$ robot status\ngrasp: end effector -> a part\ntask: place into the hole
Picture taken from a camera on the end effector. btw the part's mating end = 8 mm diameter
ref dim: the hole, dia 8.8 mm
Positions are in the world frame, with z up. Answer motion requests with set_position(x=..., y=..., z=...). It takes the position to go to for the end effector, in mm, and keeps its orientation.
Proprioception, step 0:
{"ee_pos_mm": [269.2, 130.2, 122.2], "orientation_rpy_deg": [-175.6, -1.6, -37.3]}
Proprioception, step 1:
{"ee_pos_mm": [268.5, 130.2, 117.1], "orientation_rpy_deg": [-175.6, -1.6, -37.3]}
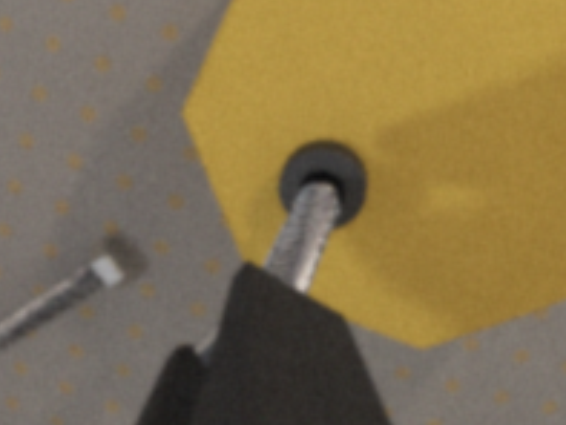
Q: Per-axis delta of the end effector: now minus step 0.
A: [-0.7, 0.0, -5.1]
